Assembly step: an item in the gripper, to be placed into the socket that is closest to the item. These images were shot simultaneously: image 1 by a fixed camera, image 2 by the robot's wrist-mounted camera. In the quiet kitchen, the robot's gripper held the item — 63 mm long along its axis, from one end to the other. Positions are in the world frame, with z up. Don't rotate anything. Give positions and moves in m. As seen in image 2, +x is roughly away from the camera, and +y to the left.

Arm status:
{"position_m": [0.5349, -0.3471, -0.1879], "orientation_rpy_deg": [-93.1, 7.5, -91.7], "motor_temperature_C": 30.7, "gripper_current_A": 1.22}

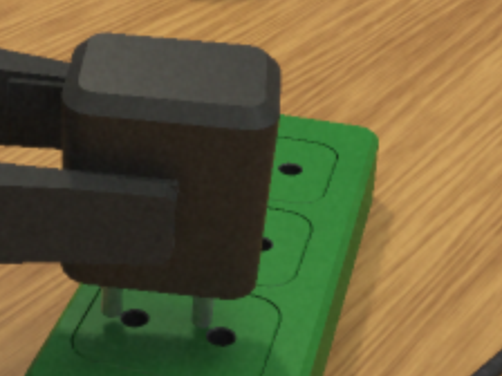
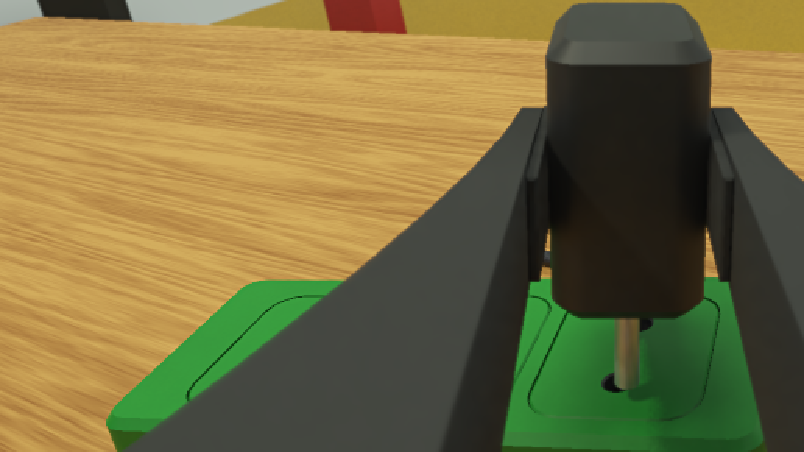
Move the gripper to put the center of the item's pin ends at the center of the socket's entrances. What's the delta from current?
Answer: [0.0046, -0.0004, -0.0021]
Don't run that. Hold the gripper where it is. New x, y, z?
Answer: [0.5349, -0.3471, -0.1879]
